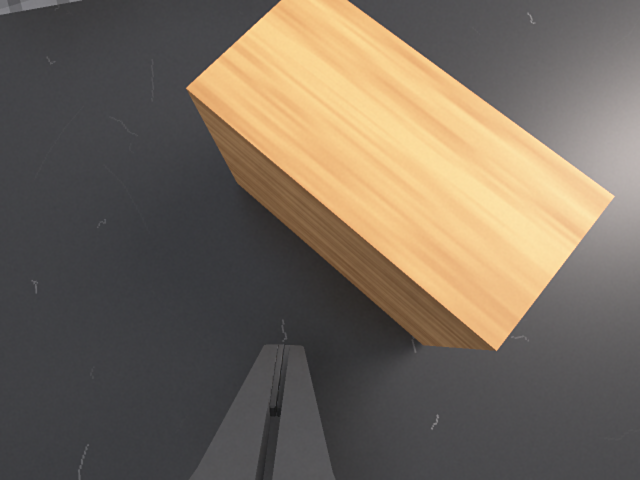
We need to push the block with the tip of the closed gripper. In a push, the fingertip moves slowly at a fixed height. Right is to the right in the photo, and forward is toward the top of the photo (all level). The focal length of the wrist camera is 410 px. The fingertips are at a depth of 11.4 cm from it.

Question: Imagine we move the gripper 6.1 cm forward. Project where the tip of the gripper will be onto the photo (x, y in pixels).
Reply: (286, 147)

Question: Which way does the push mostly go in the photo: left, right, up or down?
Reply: up

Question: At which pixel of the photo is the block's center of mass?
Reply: (375, 187)

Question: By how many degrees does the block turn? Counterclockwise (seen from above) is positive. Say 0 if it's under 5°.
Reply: -16

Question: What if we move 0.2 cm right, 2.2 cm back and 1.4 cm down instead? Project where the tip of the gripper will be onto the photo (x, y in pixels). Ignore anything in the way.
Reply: (293, 424)

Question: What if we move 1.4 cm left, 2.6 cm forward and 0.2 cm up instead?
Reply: (236, 257)

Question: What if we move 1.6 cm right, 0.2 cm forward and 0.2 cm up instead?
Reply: (343, 343)
